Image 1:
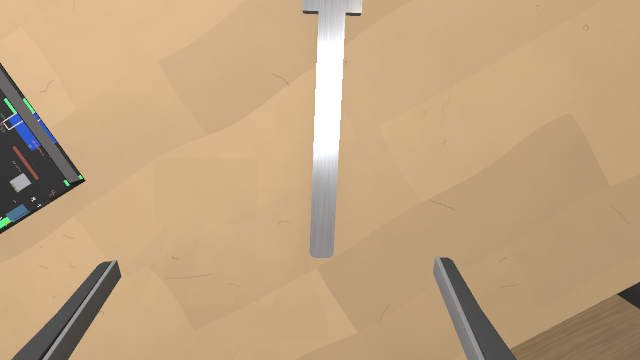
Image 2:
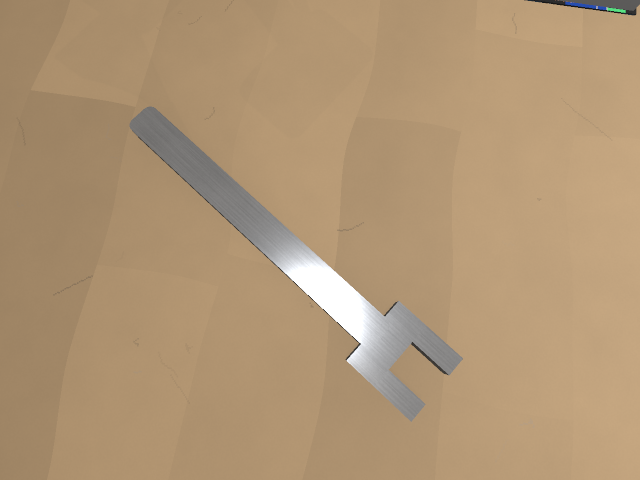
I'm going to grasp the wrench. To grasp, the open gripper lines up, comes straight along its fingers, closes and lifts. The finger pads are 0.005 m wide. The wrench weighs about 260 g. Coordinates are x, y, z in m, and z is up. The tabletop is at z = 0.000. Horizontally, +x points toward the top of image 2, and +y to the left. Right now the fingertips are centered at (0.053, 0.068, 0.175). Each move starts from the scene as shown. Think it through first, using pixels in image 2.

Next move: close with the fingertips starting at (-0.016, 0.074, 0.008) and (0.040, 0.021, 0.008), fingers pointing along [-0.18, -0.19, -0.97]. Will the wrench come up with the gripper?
Open fingertips: (232, 319) and (348, 200)
Their height above the table: 0.008 m
Way in: clear.
The fingers overlap it by 0.002 m from their tips.
Width at the pads: 0.015 m
Once gripped, the pads press on it head-on.
Weight: about 260 g
Center of mass: (291, 256)
The pads can hold that.
Answer: Yes

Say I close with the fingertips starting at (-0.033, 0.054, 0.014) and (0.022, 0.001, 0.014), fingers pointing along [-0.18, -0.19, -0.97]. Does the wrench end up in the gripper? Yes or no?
Open fingertips: (274, 361) and (393, 234)
Their height above the table: 0.014 m
Way in: clear.
Between the pads: nothing. They close 0.004 m short of it.
Answer: No

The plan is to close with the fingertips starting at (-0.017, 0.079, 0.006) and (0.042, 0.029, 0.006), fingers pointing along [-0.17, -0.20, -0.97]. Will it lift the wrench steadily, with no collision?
Open fingertips: (222, 323) and (331, 198)
Their height above the table: 0.006 m
Way in: clear.
The fingers overlap it by 0.004 m from their tips.
Width at the pads: 0.015 m
Once gripped, the pads press on it head-on.
Weight: about 260 g
Center of mass: (291, 256)
The pads can hold that.
Answer: Yes.
